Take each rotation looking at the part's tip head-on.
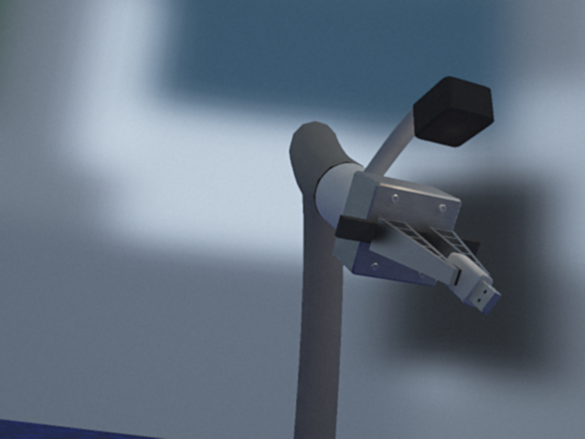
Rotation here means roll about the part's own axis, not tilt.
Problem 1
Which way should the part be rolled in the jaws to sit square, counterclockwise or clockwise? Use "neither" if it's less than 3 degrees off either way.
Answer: counterclockwise
